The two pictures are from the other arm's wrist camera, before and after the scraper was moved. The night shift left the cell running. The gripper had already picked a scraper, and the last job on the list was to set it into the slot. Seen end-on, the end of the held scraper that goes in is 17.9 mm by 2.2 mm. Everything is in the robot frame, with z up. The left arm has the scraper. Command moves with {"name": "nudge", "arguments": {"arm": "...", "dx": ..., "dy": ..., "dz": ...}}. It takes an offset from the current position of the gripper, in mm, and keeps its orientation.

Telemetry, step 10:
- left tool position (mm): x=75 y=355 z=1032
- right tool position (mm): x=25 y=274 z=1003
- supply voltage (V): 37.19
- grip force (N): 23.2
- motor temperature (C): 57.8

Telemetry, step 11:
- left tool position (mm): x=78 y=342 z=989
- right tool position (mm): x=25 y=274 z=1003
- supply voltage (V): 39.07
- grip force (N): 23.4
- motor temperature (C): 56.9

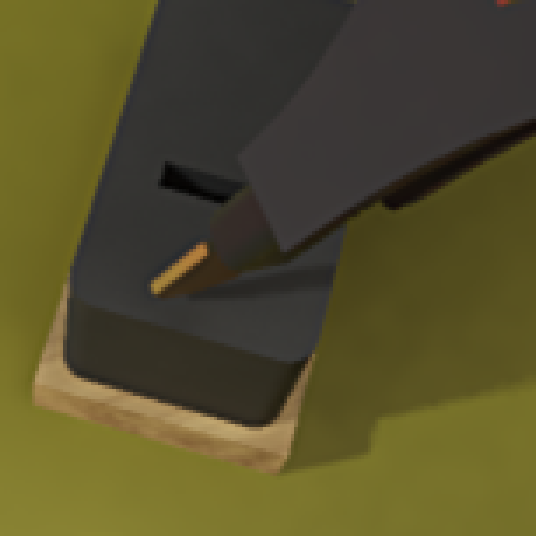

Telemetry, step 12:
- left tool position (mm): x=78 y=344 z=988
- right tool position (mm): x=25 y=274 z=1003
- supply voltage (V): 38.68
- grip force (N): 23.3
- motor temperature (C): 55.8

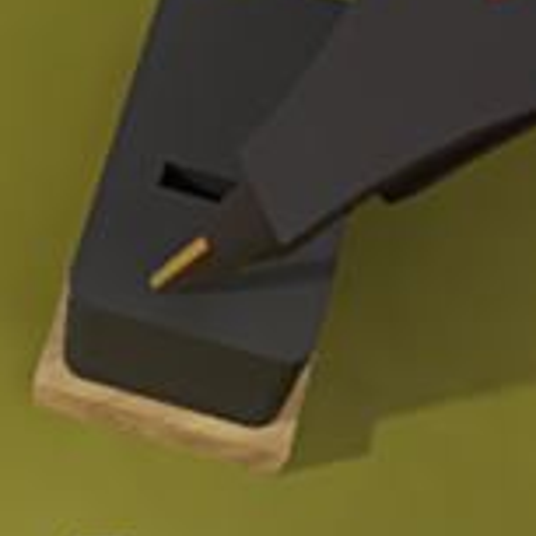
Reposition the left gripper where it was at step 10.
{"name": "nudge", "arguments": {"arm": "left", "dx": -3, "dy": 11, "dz": 44}}
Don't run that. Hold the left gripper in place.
{"name": "nudge", "arguments": {"arm": "left", "dx": 0, "dy": 0, "dz": 0}}
